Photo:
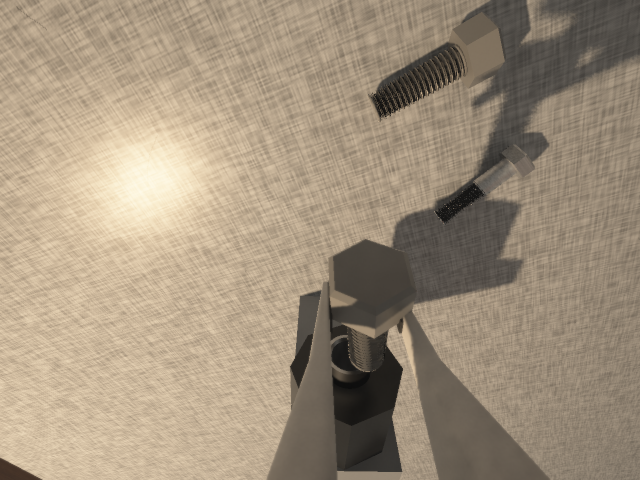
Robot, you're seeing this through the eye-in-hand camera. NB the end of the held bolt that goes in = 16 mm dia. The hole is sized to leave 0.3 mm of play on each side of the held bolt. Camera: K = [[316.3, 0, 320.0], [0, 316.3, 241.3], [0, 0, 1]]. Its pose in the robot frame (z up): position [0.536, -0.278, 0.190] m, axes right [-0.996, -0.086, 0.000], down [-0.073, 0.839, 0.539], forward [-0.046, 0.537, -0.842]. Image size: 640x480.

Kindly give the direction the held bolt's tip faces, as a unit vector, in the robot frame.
[-0.17, 0.95, -0.26]
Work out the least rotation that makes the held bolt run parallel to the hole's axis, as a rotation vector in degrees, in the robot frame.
[15, 1, -7]
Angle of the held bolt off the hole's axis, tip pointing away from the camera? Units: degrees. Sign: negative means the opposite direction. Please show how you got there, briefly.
If it were straight, the held bolt would be seen about 39° from end-on
It's seen about 23° from end-on
Its tail end leans 39 - 23 = 16° closer to the camera, so its tip points farther from the camera
Answer: +16
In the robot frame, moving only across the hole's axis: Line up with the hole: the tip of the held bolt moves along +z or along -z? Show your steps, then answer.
Move right ≈ -7.6 mm, along [-0.97, -0.05, 0.22]
Move farther from the camera ≈ 4.1 mm, along [-0.22, -0.01, -0.98]
z: -7.6 × 0.22 + 4.1 × -0.98 = -5.7 mm
Answer: -z
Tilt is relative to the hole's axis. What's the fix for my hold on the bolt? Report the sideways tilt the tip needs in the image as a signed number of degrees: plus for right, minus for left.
-4°
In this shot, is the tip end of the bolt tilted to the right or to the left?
It's tilted to the right.
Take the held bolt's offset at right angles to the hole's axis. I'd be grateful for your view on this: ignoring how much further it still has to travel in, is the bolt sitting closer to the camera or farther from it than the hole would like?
closer
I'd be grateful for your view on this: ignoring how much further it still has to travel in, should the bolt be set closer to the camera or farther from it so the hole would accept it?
farther
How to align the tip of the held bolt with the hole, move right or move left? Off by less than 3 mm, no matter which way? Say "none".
Left
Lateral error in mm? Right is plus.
7.6 mm
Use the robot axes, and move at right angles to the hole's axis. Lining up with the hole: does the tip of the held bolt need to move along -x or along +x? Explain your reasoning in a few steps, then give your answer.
Move right ≈ -7.6 mm, along [-0.97, -0.05, 0.22]
Move farther from the camera ≈ 4.1 mm, along [-0.22, -0.01, -0.98]
x: -7.6 × -0.97 + 4.1 × -0.22 = 6.5 mm
Answer: +x
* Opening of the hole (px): (349, 353)
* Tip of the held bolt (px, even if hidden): (366, 354)
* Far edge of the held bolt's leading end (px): (368, 339)
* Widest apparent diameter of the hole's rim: 36 px
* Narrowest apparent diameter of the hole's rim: 29 px
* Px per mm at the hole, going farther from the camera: 1.8
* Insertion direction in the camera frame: [-0.03, 0.84, 0.54]
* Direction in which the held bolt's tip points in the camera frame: [0.09, 0.67, 0.74]
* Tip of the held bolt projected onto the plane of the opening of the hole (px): (364, 364)
